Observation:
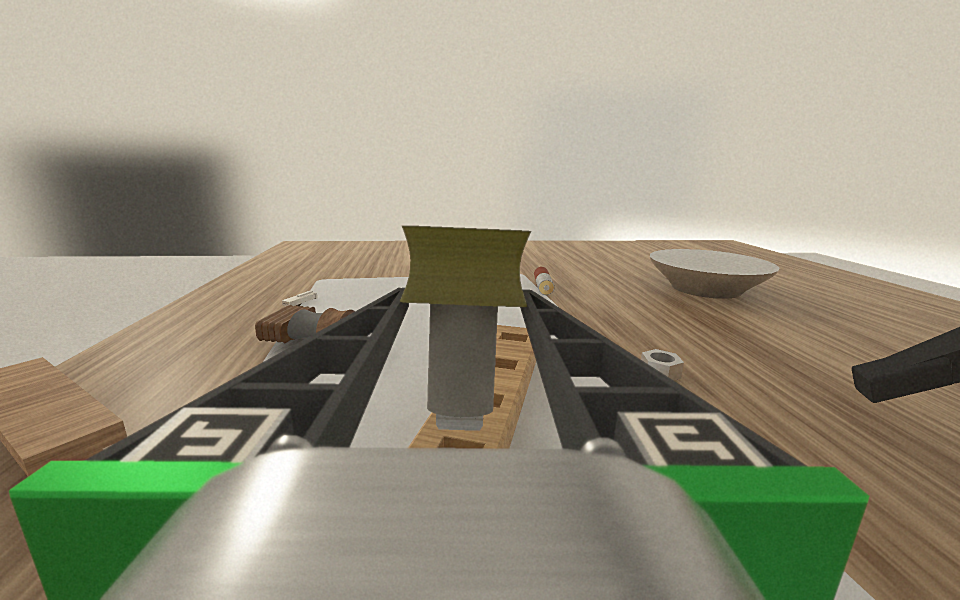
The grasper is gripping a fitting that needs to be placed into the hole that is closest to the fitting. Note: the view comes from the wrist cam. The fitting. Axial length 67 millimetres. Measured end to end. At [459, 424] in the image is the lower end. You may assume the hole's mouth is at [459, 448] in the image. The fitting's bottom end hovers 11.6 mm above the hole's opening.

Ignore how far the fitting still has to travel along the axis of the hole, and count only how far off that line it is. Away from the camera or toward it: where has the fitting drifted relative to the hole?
Toward it

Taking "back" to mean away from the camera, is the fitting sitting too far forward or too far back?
too far forward

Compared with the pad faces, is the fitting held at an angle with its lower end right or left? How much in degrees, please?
1 degree left

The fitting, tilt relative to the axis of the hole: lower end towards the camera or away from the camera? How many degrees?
12 degrees towards

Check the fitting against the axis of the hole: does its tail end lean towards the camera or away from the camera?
away

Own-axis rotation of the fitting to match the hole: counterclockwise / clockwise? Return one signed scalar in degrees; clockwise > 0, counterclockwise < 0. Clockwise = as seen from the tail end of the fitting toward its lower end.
15

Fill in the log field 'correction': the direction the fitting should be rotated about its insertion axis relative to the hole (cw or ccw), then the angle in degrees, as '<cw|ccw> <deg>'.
cw 15

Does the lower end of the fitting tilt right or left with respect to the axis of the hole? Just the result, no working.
left

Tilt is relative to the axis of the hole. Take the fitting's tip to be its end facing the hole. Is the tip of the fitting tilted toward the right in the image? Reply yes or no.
no

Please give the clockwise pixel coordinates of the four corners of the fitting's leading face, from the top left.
[440, 419], [479, 420], [479, 430], [438, 429]

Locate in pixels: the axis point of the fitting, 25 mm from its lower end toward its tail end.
[462, 354]

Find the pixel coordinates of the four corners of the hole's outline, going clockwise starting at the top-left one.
[443, 436], [485, 443], [477, 462], [433, 453]

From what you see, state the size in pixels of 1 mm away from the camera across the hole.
1.8

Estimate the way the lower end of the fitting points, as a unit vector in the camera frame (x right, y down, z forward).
[-0.04, 0.99, 0.11]

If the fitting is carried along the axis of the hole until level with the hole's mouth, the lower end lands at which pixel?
[459, 452]
